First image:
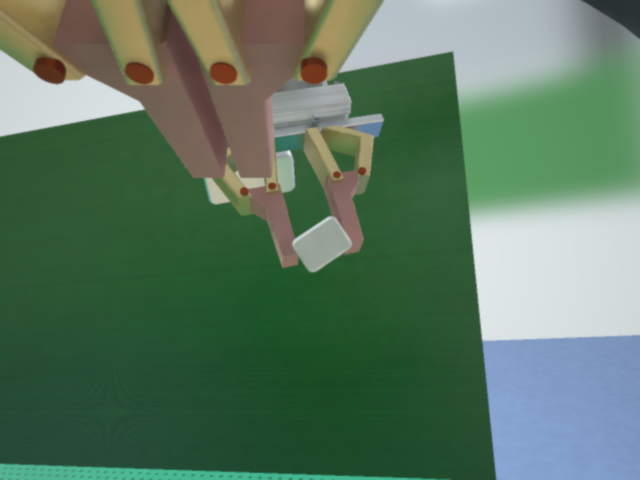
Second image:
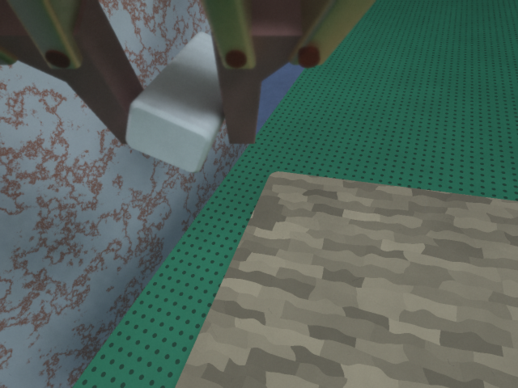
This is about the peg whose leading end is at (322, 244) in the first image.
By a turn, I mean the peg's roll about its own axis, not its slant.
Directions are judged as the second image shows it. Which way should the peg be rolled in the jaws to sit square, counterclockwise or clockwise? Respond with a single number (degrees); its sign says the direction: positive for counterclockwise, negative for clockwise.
22.4
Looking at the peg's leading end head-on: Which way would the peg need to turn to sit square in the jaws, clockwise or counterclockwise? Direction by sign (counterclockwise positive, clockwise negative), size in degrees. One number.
-22.4
